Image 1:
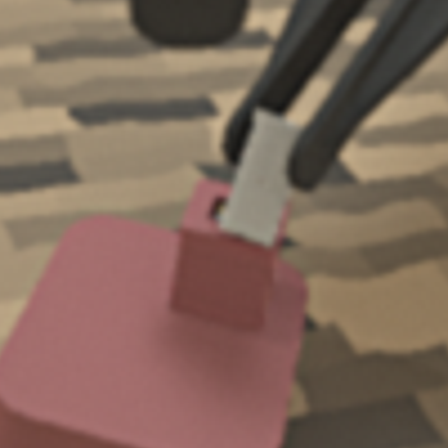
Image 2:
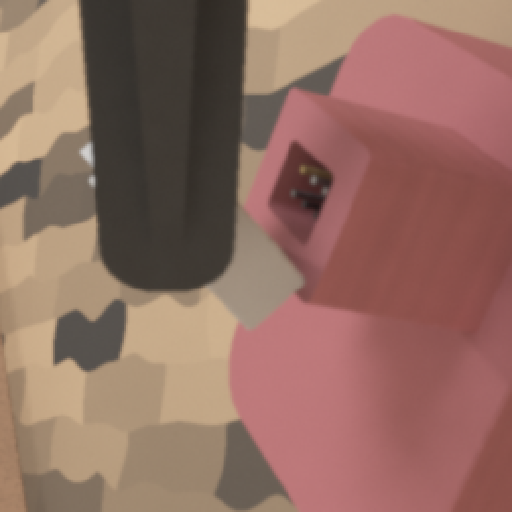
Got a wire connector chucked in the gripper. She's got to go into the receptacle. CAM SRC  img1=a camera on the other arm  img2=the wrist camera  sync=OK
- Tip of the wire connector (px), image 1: [245, 235]
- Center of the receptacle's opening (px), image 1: [237, 212]
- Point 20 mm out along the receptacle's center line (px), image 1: [251, 135]
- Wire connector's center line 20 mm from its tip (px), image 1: [277, 142]
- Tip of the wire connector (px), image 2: [257, 281]
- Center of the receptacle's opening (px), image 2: [299, 191]
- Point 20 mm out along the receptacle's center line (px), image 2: [139, 156]
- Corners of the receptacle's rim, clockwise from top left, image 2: [293, 136], [335, 176], [305, 249], [266, 205]
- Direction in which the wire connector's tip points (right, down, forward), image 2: [0.55, 0.58, 0.60]
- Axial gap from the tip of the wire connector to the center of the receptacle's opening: 2.7 mm
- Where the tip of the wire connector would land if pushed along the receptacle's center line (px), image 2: [277, 285]
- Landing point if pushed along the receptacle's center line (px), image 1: [243, 245]

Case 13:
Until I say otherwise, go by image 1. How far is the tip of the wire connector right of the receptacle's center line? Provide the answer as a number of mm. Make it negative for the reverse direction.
2.7

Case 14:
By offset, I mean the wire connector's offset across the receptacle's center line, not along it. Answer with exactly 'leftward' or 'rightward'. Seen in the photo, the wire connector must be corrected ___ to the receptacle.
leftward

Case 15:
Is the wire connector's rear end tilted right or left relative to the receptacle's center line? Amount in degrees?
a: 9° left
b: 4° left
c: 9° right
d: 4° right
c

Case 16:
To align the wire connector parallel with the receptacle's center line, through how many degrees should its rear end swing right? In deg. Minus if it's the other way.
-9

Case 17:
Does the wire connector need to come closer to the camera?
No.

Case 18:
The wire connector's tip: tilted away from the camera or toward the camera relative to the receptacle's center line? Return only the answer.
Toward

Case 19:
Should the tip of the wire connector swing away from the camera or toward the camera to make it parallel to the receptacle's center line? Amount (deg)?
Away, 32°

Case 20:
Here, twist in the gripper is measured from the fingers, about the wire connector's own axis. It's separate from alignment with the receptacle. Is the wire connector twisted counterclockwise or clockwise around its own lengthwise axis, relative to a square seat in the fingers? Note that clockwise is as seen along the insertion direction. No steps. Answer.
Counterclockwise

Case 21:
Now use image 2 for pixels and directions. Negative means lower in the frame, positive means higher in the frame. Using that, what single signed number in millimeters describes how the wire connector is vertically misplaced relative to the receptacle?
-10.9 mm

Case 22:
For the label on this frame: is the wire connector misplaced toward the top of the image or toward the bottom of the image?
Bottom

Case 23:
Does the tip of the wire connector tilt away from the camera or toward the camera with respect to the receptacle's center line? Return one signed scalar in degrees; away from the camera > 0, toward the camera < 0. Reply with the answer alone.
20

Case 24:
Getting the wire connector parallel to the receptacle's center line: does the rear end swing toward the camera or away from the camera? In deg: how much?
Away, 20°
